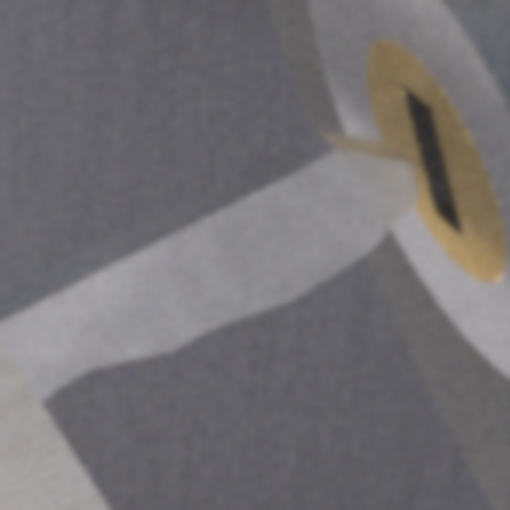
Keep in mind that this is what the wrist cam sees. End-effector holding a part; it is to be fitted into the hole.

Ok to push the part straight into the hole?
Yes. It's lined up and straight, so slide it straight in.

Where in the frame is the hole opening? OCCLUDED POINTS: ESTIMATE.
(434, 161)

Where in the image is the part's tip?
(404, 170)

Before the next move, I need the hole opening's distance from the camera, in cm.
10.3 cm

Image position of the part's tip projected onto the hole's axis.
(406, 175)

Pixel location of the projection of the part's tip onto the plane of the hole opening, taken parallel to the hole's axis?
(431, 156)
